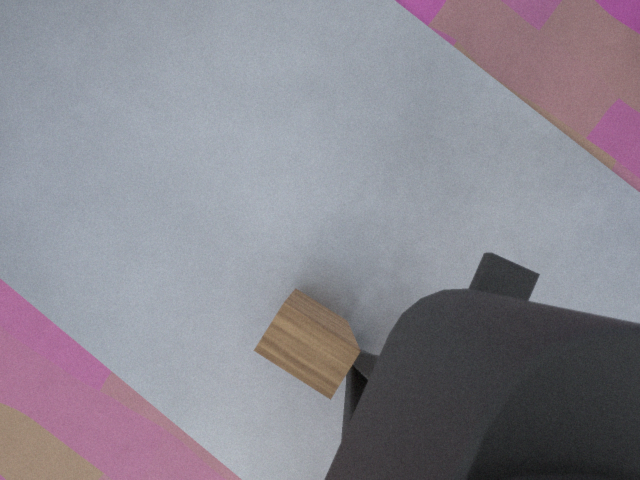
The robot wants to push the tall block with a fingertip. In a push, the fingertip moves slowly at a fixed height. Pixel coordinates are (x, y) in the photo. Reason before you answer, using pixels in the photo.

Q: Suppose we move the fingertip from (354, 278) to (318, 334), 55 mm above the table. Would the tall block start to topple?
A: Center of mass: (309, 332)
The push is 55 mm up, and the edge of the base is 11 mm past the center of mass.
Tipping takes table friction over about 0.2, and most tables have more.
Answer: Yes
